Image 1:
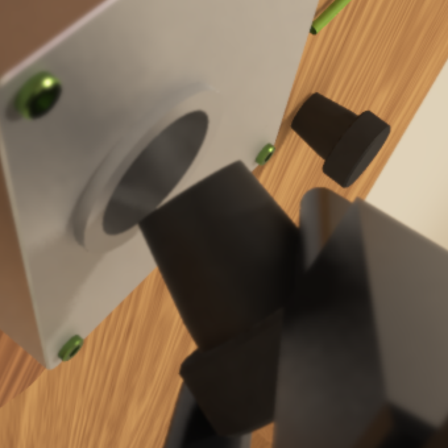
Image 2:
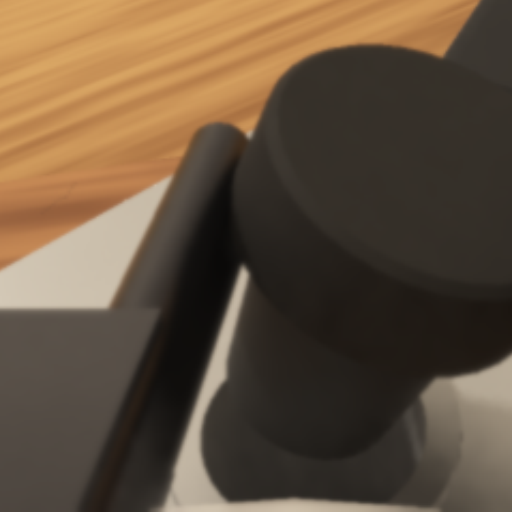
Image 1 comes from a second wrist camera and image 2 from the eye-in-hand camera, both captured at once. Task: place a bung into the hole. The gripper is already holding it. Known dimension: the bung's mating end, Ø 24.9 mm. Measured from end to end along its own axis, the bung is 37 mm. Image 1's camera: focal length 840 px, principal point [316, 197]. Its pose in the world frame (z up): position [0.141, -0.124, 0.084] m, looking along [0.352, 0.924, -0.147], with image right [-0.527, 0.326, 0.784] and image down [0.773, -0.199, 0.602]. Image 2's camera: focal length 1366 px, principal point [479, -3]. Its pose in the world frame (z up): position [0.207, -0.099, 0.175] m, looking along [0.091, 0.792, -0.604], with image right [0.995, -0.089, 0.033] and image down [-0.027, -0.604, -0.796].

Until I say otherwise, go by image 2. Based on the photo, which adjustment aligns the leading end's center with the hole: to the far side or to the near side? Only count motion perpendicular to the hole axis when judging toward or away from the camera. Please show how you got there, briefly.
Image 2: leading end at [311, 382], hole at [314, 427]
Image 1: leading end at [190, 192], hole at [157, 173]
Let g be the gap along the axis, d the offset away from image 2's camera, and s the offset to the right in image 2
s ≈ 0.0 mm
In image 2 it looks 4.9 mm out along the axis: 0.58 g + 0.81 d = 4.9
In image 1 it looks 6.1 mm out along the axis: 0.95 g + 0.27 d + 0.15 s = 6.1
Solving: g = 5.9 mm, d = 1.8 mm
=> Near side
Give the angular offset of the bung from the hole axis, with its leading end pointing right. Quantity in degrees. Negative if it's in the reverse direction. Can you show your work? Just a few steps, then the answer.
Leading end at [311, 382]
30 mm back along its center line: [411, 200]
If it were straight, that would be at [299, 193]
The difference has a component of 111.7 px right
At about 9.98 px/mm, that's 111.7 / 9.98 = 11.2 mm
Its rear end leans asin(11.2 / 30) = 22° that way, so its leading end points left
=> -22
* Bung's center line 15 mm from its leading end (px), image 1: [238, 268]
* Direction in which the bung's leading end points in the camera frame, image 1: [-0.54, -0.84, -0.01]
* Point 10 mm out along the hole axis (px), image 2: [310, 372]
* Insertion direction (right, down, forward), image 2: [-0.03, 0.80, 0.60]
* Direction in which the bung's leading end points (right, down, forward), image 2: [-0.40, 0.76, 0.51]
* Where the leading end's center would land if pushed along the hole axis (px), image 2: [313, 414]
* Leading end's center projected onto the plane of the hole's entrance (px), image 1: [163, 171]
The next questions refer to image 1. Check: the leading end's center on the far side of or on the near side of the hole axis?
Far side
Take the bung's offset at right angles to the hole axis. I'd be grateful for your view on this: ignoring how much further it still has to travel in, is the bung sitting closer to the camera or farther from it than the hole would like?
farther
